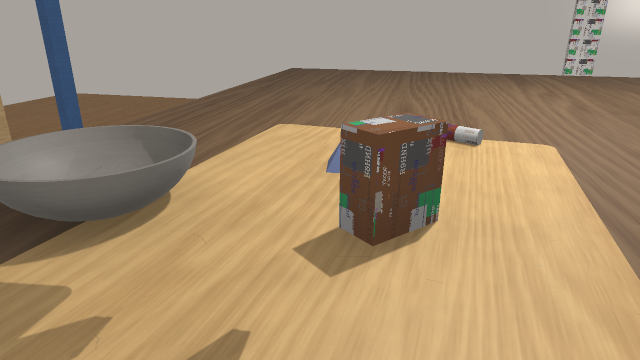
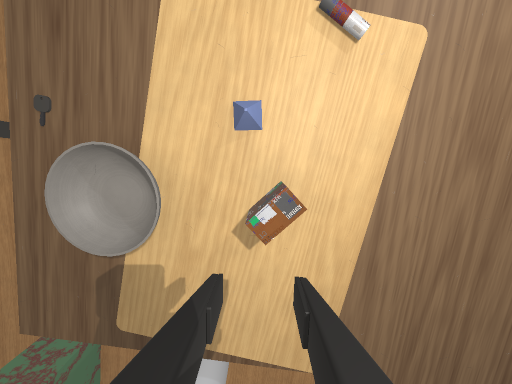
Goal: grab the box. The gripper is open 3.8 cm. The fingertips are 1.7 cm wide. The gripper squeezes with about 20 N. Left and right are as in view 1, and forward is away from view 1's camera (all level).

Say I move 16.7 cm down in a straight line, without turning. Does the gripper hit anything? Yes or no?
Yes
